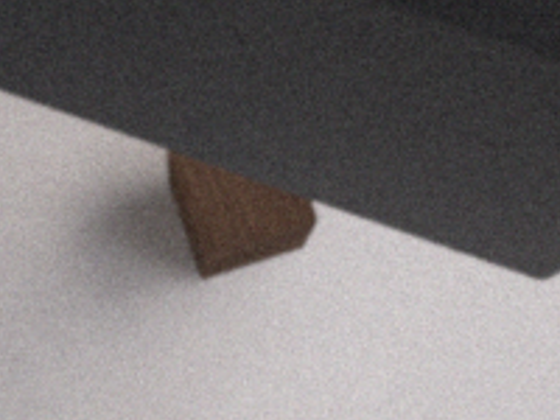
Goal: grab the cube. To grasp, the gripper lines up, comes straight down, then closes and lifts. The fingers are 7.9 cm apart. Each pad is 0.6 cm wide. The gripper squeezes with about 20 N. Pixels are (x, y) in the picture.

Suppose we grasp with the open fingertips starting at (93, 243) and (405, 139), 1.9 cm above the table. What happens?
It's held firmly, and lifts cleanly.
